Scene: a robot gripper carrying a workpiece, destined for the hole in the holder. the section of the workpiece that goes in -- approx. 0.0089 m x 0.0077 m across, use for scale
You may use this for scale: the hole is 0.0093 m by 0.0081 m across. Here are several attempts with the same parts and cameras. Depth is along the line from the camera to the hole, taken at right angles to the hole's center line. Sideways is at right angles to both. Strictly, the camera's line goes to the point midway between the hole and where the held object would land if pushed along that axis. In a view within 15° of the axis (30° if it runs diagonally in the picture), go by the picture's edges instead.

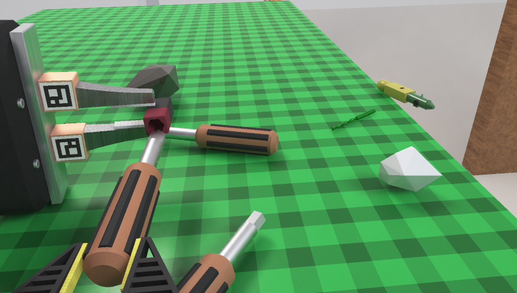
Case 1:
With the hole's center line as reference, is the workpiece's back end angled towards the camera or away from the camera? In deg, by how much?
Away, 3°
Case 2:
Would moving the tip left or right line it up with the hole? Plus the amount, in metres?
Left, 0.003 m
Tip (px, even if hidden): (158, 135)
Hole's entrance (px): (155, 125)
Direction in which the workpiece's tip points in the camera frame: [-0.04, -0.51, 0.86]
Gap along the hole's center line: 0.000 m

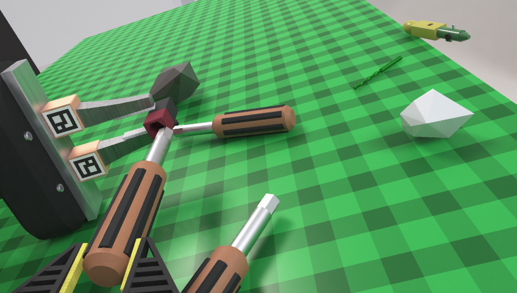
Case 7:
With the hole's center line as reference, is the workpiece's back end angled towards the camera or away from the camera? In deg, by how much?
Away, 2°
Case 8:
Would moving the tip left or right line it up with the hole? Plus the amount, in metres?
Left, 0.006 m
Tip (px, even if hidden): (166, 132)
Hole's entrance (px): (157, 128)
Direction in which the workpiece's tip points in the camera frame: [0.02, -0.52, 0.85]
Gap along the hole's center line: 0.000 m

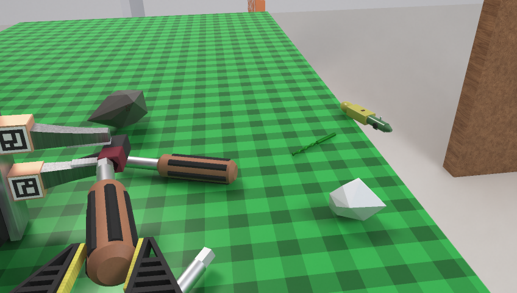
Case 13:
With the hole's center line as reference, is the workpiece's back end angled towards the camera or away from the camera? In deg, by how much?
Towards, 14°
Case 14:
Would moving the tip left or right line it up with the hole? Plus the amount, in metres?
Right, 0.003 m
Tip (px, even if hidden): (104, 164)
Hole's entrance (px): (110, 165)
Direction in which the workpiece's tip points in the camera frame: [-0.39, -0.32, 0.87]
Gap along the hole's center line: 0.004 m

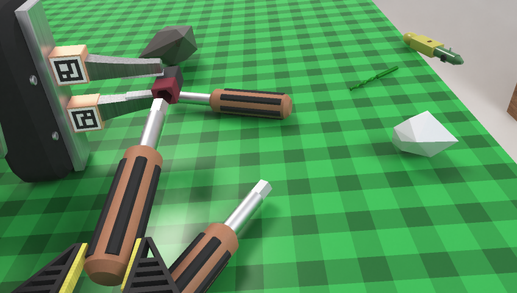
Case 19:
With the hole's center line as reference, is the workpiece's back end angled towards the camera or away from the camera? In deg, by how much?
Away, 9°
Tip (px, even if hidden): (160, 103)
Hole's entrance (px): (164, 96)
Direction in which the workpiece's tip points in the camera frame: [0.01, -0.70, 0.71]
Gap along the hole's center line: 0.013 m

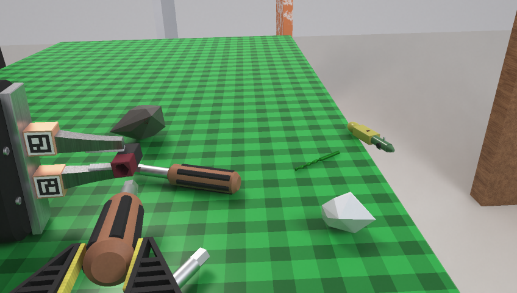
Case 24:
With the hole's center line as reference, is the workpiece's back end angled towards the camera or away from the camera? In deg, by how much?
Towards, 19°
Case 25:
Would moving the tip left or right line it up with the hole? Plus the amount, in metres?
Left, 0.009 m
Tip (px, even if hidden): (130, 186)
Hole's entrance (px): (121, 169)
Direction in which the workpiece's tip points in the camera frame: [-0.25, -0.16, 0.96]
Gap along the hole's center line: 0.025 m

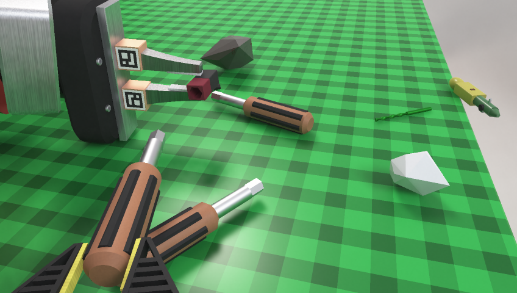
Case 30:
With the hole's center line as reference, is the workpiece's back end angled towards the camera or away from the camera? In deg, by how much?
Towards, 14°
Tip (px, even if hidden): (158, 135)
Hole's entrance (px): (195, 93)
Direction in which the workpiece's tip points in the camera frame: [-0.04, -0.51, 0.86]
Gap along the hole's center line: 0.052 m

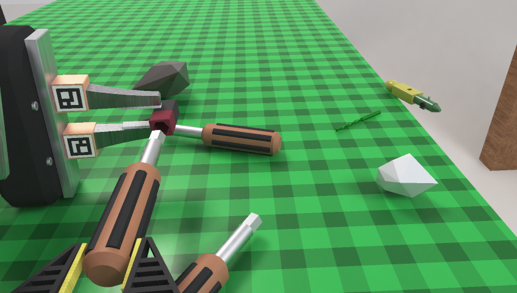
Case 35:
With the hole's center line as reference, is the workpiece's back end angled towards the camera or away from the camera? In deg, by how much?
0°
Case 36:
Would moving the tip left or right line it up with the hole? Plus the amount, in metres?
0.000 m
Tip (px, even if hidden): (158, 135)
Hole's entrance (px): (160, 128)
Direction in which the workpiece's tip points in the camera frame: [-0.04, -0.51, 0.86]
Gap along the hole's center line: 0.009 m

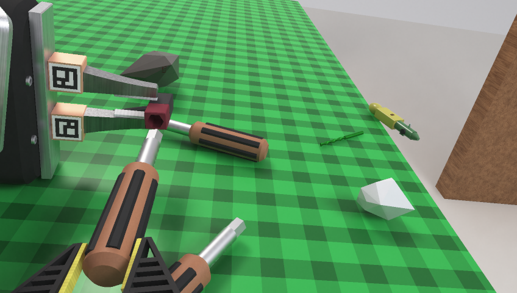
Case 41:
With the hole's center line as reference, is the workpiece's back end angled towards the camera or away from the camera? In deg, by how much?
0°
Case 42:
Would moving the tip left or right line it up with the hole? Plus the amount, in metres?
Left, 0.002 m
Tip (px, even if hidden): (155, 135)
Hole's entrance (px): (155, 121)
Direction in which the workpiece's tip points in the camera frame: [-0.06, -0.51, 0.86]
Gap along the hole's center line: 0.008 m
